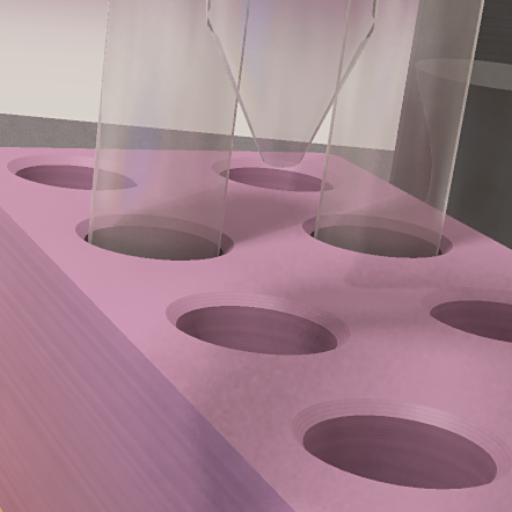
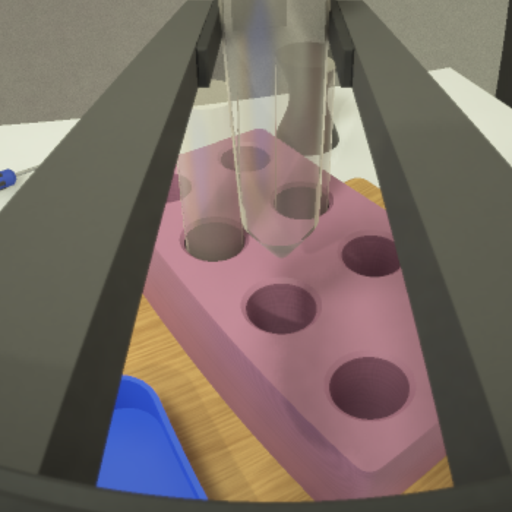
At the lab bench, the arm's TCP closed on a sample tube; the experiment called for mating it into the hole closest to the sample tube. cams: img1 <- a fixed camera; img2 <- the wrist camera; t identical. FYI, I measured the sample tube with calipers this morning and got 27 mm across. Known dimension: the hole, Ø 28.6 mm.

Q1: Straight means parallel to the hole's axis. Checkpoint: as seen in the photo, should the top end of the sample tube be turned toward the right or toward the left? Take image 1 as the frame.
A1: right
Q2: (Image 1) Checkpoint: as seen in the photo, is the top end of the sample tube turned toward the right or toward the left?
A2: left
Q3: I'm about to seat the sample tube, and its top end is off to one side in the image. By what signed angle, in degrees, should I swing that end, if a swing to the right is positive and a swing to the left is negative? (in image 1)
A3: 4°
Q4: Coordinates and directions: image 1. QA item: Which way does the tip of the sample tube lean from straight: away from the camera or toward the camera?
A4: The tip leans 14° away from the camera.
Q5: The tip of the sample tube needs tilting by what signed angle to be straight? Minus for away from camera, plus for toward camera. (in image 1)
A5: +14°
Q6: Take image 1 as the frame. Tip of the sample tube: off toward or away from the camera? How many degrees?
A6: Away, 14°
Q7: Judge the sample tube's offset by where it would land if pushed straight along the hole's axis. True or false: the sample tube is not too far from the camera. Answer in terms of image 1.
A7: False
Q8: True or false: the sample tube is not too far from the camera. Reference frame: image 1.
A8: False
